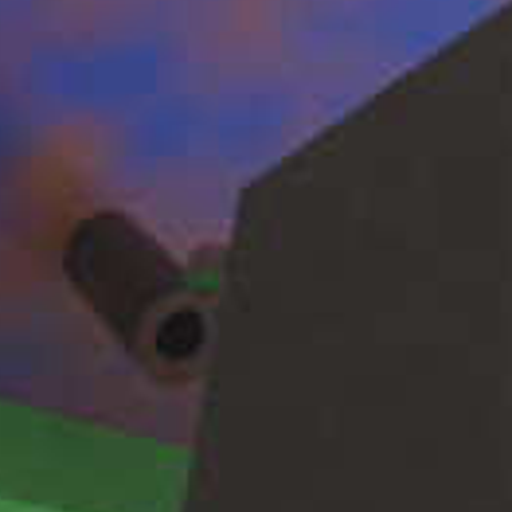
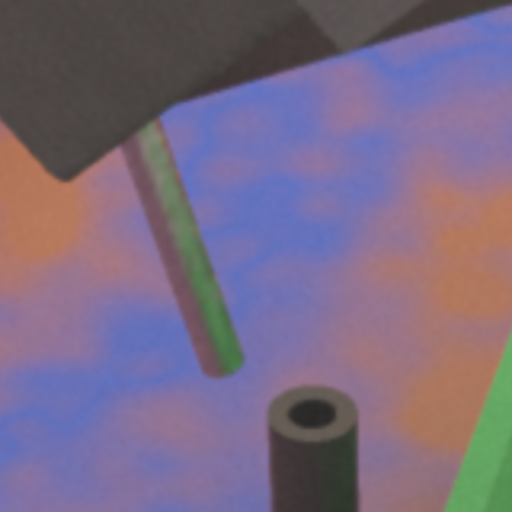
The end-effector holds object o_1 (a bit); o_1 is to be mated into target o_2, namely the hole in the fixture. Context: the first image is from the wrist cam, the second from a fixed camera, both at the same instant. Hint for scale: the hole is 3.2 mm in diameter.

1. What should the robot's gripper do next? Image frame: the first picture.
Tilt the bit's rear end 10° to the left and 14° toward the bottom of the picture, pivoting on its leading end. Shift the bit 6 mm toward the bottom of the picture. Then guide it straight in.
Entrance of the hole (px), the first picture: [181, 336]
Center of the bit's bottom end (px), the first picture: [205, 267]
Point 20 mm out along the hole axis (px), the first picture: [303, 467]
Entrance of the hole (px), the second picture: [312, 413]
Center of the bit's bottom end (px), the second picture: [225, 368]
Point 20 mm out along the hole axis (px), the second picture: [306, 162]
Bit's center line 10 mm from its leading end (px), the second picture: [178, 237]
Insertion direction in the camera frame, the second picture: [-0.02, 0.70, 0.71]
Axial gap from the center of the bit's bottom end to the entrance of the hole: 5 mm
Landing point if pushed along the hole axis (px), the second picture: [227, 425]
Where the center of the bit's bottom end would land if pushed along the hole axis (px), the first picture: [180, 244]
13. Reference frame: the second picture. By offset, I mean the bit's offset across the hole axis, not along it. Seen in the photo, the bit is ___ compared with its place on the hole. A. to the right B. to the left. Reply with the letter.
B
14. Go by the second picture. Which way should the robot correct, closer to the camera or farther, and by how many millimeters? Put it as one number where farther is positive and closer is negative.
+1 mm
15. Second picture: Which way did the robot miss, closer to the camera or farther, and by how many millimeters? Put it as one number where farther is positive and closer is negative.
-1 mm
